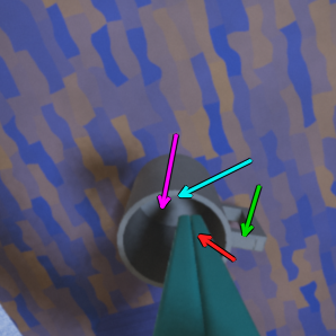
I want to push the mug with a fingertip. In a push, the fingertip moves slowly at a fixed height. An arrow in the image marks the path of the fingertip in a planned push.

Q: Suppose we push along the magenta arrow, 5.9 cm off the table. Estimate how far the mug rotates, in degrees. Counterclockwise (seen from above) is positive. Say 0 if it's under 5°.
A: 12
